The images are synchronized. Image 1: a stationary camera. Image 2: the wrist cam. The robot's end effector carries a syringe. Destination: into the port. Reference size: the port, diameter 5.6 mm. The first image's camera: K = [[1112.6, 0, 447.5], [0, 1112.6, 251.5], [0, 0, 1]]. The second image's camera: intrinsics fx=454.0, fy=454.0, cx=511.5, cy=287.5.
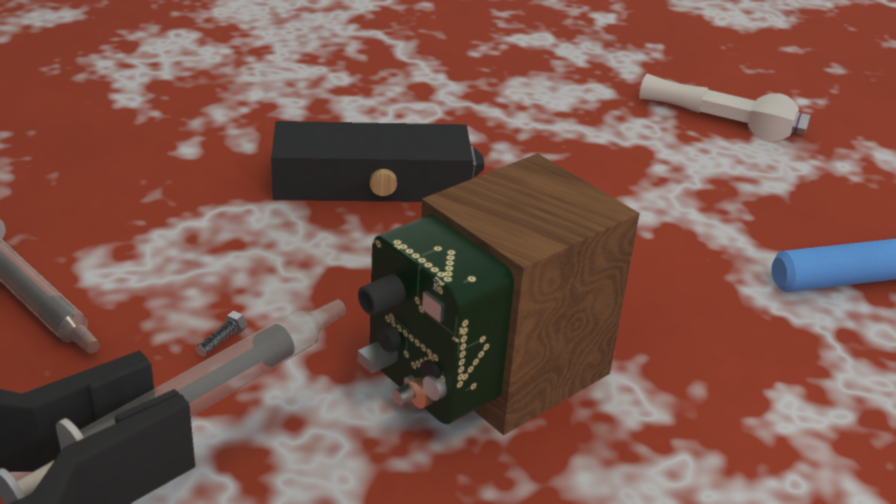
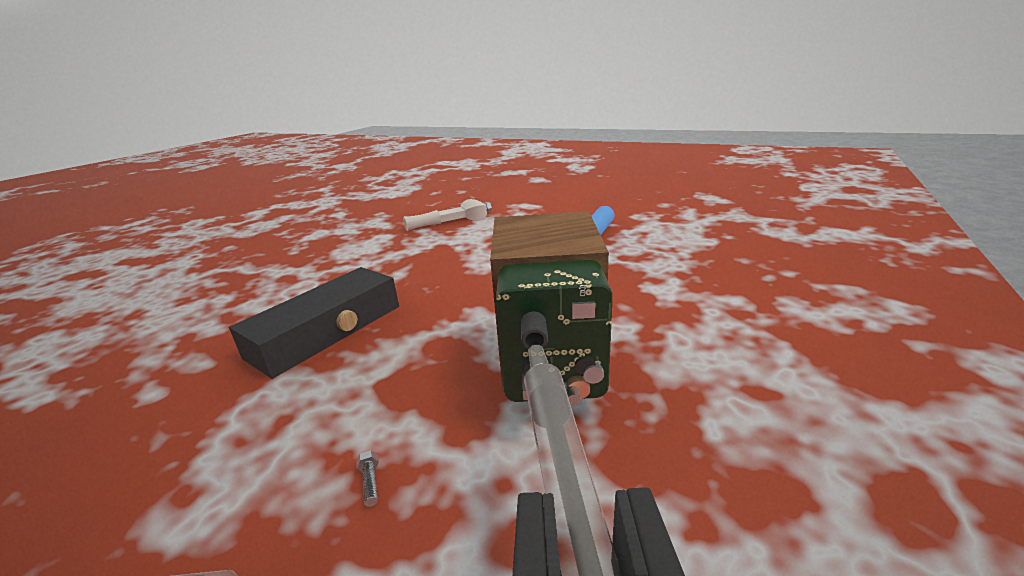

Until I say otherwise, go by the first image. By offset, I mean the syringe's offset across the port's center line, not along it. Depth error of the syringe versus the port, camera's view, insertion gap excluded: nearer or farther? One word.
nearer
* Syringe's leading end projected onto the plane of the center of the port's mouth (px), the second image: (534, 334)
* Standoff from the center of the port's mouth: 8.2 mm
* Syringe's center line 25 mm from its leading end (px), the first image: (263, 351)
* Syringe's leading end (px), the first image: (340, 306)
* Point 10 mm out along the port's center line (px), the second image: (536, 360)
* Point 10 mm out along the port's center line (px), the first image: (334, 315)

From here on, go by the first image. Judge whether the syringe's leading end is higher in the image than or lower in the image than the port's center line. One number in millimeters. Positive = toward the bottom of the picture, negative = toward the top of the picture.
-1.4

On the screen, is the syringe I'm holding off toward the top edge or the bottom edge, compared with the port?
top
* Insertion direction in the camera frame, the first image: [0.76, -0.33, 0.56]
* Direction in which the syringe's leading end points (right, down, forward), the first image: [0.69, -0.40, 0.60]
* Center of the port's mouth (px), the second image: (534, 340)
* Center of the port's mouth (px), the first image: (366, 301)
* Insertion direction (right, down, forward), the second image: [0.00, -0.46, 0.89]
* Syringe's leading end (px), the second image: (535, 350)
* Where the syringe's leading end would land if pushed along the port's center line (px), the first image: (366, 295)

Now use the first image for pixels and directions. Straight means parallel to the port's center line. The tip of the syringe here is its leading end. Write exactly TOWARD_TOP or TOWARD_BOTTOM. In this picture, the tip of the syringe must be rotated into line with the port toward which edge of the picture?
TOWARD_BOTTOM

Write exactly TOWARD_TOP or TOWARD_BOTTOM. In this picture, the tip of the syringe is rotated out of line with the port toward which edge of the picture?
TOWARD_TOP

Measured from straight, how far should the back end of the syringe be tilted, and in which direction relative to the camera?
3°, away from the camera

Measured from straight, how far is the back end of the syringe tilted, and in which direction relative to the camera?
3°, toward the camera
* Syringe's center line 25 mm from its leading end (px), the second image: (551, 415)

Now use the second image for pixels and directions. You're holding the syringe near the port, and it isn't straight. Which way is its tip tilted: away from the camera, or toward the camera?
toward
